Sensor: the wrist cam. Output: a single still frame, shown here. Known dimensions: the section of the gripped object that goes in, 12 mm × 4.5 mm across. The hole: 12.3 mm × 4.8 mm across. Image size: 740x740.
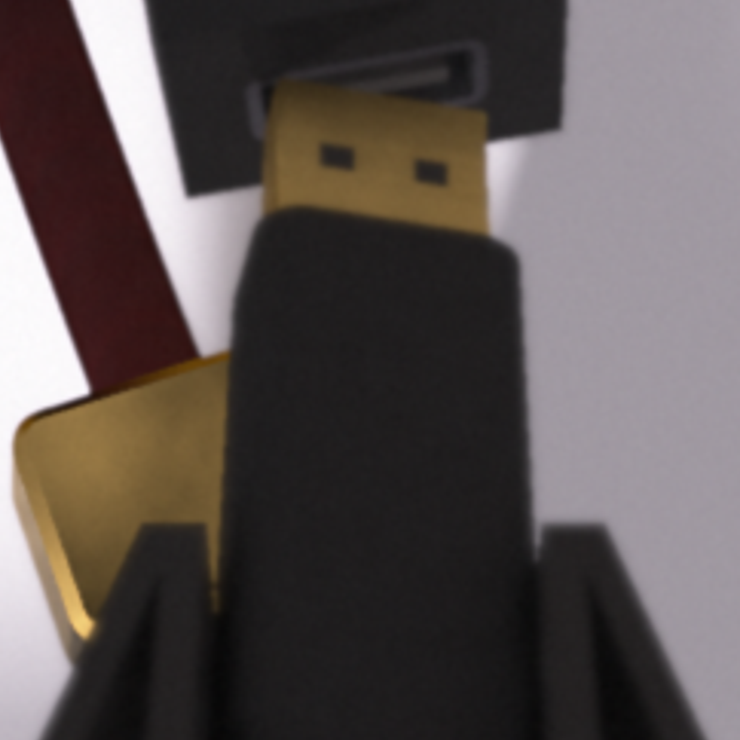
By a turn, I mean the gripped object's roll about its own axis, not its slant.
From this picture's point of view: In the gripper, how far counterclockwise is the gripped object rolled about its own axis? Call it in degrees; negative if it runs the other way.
-13
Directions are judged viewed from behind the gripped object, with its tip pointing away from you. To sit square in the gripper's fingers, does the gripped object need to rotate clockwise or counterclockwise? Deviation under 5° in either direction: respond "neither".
Counterclockwise
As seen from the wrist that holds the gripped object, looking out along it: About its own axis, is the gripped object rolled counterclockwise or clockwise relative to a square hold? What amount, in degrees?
Clockwise, 13°
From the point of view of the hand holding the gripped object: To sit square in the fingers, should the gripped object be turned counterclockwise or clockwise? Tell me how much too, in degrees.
Counterclockwise, 13°
